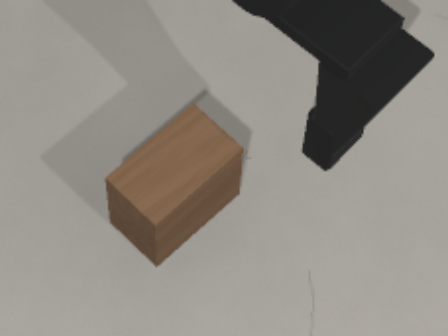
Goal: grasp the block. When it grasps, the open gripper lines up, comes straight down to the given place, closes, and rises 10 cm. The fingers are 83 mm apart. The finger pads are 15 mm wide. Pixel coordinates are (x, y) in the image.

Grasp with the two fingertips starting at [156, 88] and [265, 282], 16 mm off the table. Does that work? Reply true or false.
true
